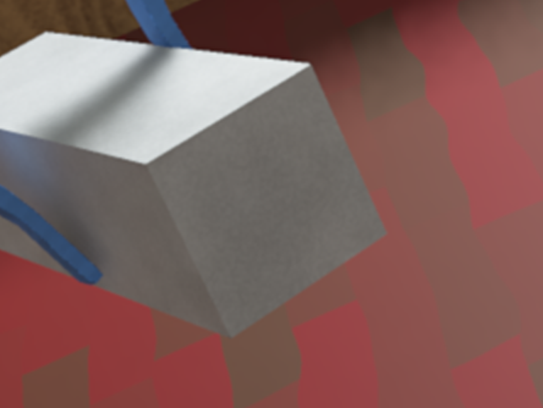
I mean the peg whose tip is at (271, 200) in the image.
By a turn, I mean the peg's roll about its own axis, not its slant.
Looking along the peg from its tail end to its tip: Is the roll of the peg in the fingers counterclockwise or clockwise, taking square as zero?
Counterclockwise
